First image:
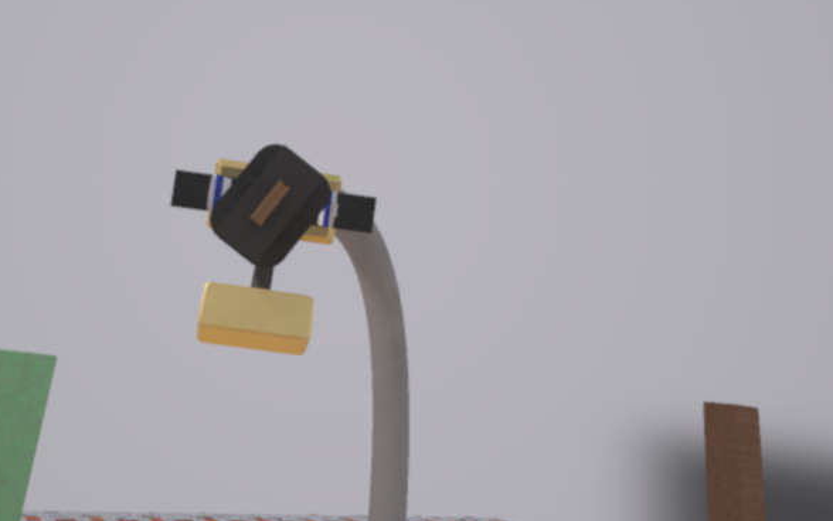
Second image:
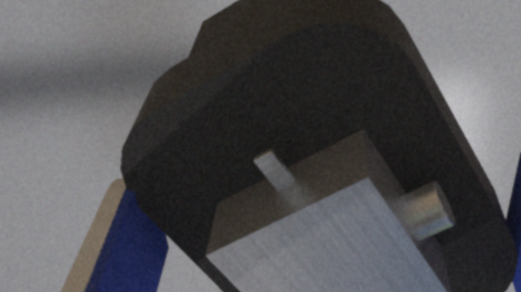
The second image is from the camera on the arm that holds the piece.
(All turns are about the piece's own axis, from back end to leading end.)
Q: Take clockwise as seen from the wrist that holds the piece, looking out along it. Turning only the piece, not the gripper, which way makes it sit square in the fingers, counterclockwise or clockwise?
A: clockwise

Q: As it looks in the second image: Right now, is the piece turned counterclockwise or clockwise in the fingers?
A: counterclockwise

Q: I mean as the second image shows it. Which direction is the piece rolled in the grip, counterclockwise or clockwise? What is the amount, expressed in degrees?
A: counterclockwise, 30°

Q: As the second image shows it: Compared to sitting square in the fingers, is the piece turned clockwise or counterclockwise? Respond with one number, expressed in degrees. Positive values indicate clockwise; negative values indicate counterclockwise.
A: -30
